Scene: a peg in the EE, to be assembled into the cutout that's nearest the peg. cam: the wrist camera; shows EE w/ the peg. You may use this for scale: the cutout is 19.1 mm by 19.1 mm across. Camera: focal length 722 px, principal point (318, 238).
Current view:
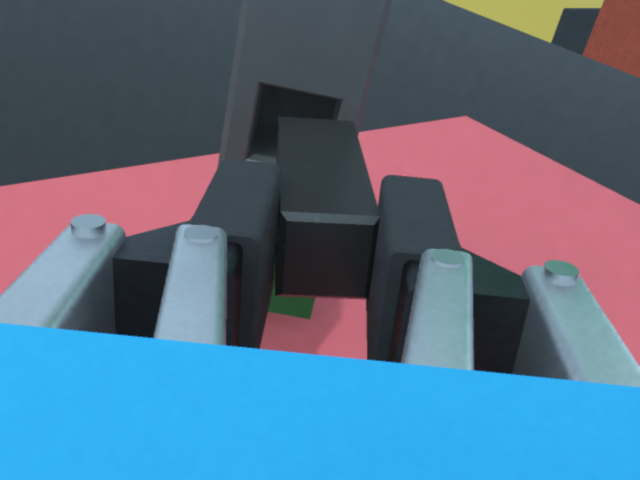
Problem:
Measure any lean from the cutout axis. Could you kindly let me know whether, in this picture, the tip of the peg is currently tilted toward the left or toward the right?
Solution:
The tip is tilted toward the left.
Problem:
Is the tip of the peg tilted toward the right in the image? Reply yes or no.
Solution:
no
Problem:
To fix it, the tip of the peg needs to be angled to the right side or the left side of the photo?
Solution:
It needs to be angled to the right side.
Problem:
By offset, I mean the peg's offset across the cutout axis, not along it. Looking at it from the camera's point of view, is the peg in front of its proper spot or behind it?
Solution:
behind
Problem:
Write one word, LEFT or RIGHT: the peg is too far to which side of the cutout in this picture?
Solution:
RIGHT
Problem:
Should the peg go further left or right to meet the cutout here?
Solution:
left
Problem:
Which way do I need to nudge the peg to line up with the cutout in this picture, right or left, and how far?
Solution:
Left, 5.2 mm
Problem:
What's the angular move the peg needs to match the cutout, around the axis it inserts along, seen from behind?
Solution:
7.0 degrees clockwise
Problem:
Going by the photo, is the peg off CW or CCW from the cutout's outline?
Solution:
It's off 7.0° CCW.
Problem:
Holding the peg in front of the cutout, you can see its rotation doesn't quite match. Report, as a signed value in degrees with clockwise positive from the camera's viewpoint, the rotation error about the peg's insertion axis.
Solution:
-7.0 degrees
